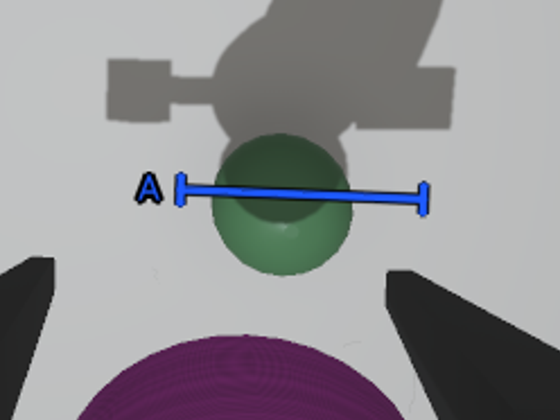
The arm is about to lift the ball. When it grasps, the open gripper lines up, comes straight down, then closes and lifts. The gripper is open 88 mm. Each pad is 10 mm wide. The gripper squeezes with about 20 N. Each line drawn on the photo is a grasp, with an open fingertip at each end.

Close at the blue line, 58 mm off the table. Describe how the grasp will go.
The fingers miss it, and close on air.
